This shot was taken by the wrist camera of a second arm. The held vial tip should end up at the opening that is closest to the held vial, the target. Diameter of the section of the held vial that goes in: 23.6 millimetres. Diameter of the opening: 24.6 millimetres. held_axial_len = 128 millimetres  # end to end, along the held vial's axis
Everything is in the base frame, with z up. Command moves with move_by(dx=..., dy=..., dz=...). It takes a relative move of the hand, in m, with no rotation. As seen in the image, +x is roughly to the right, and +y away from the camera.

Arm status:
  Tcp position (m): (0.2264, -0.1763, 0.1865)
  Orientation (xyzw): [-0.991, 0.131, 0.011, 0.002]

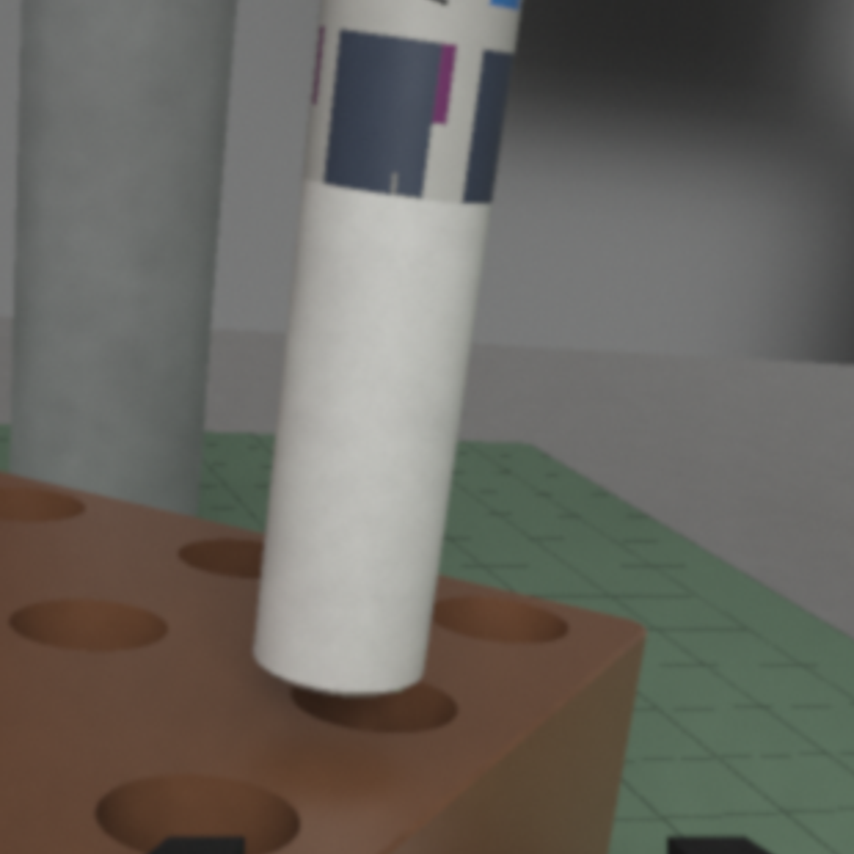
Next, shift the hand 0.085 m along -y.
move_by(dx=0.0000, dy=-0.0850, dz=0.0000)
